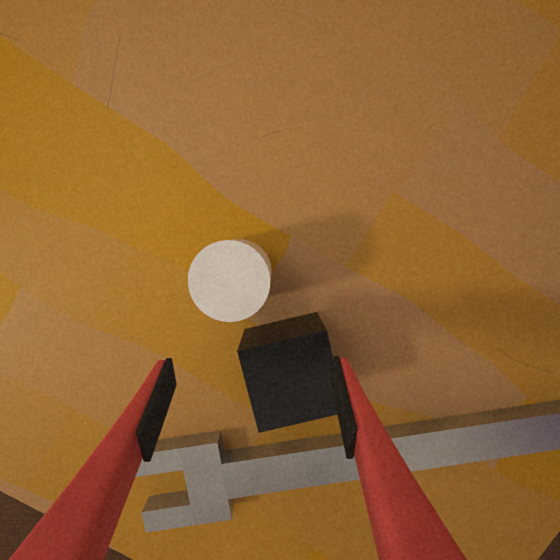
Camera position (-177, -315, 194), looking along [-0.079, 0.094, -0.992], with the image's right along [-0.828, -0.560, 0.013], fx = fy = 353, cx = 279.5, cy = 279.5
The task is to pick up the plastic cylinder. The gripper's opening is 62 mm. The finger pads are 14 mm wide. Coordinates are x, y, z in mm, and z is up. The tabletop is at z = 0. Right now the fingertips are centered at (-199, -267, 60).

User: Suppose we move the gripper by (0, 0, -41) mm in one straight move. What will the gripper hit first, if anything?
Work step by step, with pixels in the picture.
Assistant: Path of the gripper's tip: (253, 370) to (258, 340)
Height above the table: 60 mm to 19 mm
After 19 mm, a finger hits the block at (328, 364).
Answer: The block

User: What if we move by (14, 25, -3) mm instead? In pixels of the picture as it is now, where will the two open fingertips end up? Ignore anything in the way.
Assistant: (114, 400) and (267, 398)

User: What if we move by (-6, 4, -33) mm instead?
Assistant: (200, 359) and (326, 357)

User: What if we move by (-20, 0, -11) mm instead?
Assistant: (221, 386) and (366, 384)

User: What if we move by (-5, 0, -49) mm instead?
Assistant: (209, 341) and (325, 340)

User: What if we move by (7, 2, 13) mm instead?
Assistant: (144, 380) and (319, 378)

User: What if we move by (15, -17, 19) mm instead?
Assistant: (148, 329) and (333, 327)

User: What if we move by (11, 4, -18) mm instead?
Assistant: (159, 350) and (299, 348)

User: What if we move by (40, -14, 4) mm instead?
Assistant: (100, 287) and (267, 285)
